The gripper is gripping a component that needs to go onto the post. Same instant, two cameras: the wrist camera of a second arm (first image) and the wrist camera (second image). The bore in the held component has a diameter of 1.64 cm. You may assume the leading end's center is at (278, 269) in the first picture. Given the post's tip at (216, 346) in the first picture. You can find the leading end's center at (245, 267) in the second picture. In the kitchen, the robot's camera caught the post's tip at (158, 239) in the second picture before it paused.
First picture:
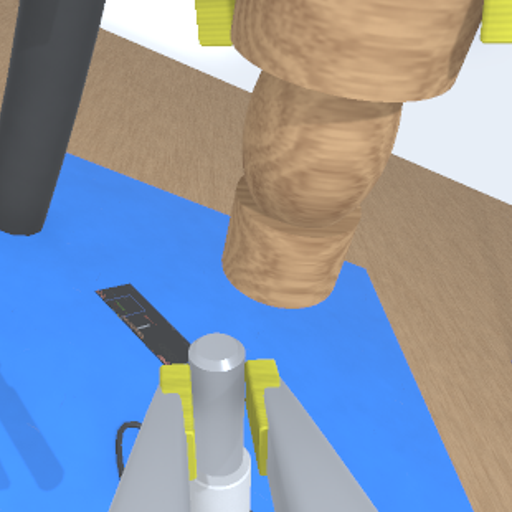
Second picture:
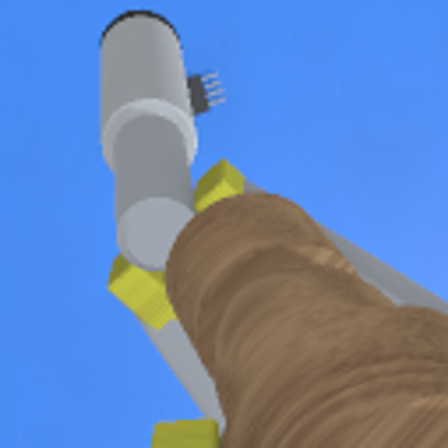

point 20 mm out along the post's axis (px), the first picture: (215, 284)
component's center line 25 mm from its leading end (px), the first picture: (304, 179)
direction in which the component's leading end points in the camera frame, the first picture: [-0.11, 0.74, 0.66]
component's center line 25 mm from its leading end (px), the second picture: (296, 341)
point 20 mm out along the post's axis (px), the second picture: (163, 292)
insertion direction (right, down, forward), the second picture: [-0.17, -0.42, 0.89]
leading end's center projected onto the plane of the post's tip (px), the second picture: (230, 200)
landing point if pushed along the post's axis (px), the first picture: (273, 353)
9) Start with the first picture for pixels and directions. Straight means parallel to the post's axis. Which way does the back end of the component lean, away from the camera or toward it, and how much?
Toward the camera, 6.7 degrees.
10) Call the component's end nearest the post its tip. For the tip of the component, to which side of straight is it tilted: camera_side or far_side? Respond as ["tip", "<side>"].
["tip", "far_side"]
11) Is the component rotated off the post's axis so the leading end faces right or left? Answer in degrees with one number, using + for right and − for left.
-9.6
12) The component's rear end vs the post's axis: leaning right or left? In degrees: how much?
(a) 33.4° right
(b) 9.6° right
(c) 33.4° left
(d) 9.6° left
b
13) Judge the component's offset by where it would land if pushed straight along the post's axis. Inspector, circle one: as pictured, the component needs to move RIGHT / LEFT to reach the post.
Left
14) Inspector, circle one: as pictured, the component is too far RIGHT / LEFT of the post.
Right
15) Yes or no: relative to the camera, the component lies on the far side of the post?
No
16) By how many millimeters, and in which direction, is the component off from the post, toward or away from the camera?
2.0 mm toward the camera
